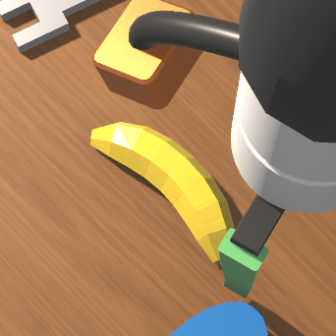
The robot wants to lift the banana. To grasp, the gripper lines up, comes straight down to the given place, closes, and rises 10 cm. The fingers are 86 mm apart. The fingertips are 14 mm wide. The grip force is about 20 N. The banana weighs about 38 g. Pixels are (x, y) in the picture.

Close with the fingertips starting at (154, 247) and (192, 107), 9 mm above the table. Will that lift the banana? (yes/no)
yes
